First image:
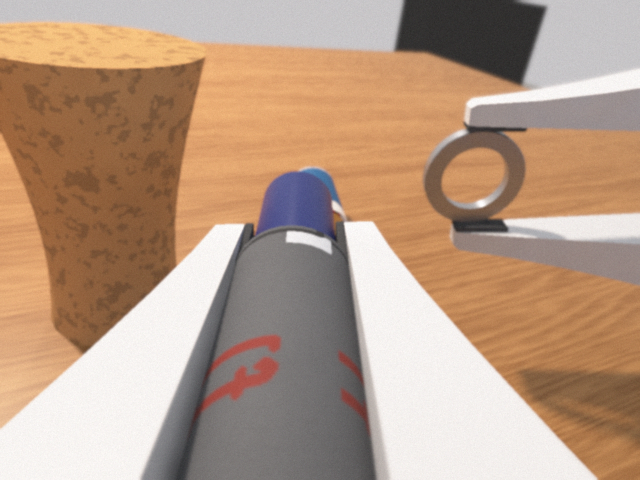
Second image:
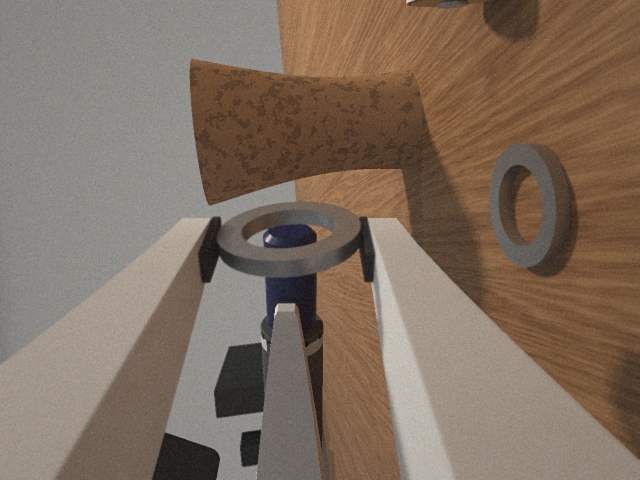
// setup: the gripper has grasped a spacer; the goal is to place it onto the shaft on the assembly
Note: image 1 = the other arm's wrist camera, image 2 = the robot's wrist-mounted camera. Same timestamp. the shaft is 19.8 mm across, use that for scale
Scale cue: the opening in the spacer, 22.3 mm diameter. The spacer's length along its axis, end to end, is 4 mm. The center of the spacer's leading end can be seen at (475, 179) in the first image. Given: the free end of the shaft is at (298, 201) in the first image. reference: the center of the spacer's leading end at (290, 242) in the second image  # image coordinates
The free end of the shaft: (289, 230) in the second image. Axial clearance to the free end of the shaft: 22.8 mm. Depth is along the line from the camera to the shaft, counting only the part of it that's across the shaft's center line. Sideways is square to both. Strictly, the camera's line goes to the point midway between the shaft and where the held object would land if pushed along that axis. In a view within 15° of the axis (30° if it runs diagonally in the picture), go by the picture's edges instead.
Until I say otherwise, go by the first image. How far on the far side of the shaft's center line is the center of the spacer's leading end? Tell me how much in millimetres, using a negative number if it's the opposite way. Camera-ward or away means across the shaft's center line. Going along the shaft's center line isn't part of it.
25.3
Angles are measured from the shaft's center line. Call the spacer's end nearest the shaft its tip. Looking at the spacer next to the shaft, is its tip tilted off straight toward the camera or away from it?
Its tip is tilted off away from the camera.
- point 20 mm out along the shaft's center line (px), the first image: (299, 177)
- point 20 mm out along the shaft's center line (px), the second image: (288, 177)
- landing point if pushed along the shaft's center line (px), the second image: (292, 323)
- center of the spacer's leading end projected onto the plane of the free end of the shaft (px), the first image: (497, 207)
